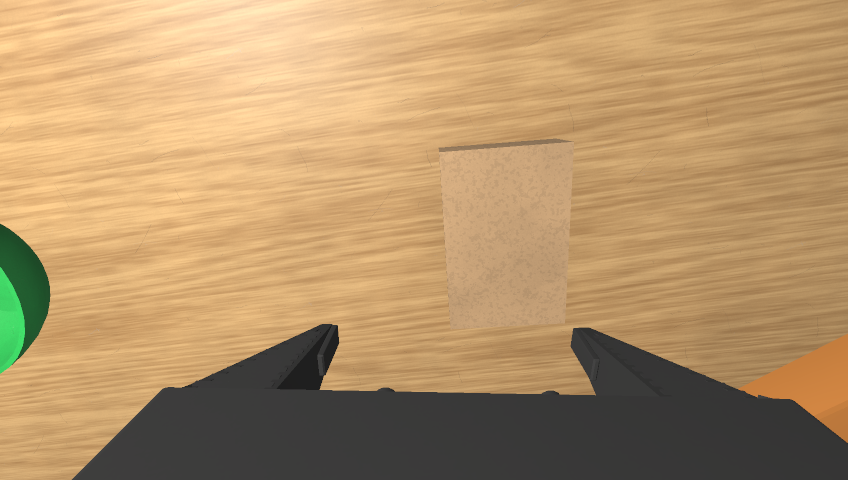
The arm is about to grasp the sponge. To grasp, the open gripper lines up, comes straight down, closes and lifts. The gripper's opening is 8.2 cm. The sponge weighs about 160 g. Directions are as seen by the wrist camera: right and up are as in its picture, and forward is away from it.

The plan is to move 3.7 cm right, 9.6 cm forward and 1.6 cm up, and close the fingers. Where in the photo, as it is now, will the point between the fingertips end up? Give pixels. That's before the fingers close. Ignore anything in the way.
[501, 267]

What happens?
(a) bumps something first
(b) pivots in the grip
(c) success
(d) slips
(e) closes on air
c
